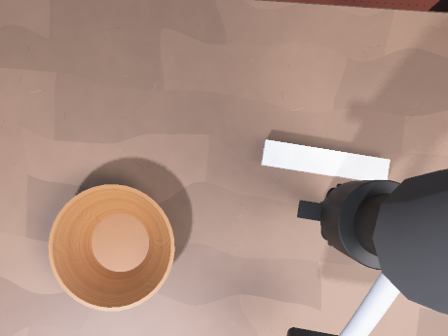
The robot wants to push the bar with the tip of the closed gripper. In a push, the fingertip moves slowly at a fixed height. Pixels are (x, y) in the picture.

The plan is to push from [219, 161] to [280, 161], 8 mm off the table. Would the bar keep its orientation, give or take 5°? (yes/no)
yes
